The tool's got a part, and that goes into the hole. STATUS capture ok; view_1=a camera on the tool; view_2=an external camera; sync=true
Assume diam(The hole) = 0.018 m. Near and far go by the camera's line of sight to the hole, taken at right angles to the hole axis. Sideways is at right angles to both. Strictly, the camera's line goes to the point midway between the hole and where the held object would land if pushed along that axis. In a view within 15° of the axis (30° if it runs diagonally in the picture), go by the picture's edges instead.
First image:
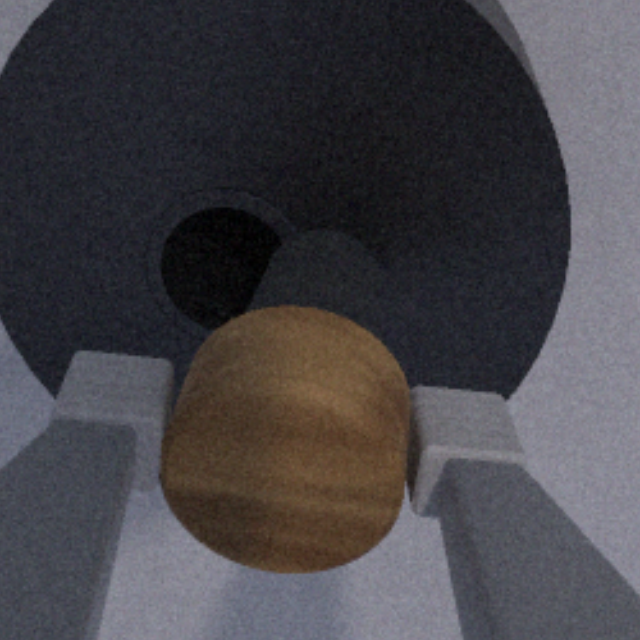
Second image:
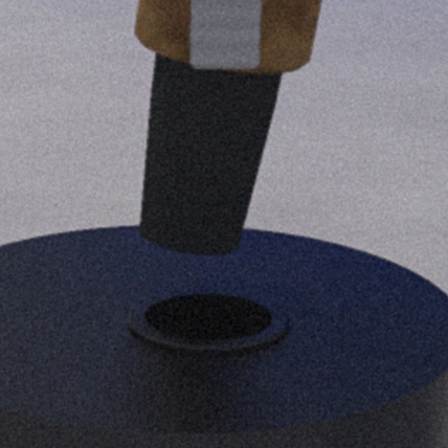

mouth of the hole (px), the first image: (225, 271)
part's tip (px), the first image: (324, 281)
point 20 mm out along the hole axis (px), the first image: (196, 328)
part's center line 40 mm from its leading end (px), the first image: (282, 473)
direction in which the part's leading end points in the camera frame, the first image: [0.09, -0.56, 0.83]
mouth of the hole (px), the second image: (208, 316)
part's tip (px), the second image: (189, 237)
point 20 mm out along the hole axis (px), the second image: (212, 176)
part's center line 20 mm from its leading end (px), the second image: (212, 101)
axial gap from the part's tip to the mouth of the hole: 6.9 mm
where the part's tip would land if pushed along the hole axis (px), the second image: (188, 282)
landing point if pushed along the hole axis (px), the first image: (329, 263)

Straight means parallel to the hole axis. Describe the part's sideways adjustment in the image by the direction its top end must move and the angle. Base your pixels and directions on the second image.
Left, 8.0°

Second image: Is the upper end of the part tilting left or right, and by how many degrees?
Right, 8.0 degrees

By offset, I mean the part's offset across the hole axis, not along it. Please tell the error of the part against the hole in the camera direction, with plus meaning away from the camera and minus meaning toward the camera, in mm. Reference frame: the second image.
+13.8 mm
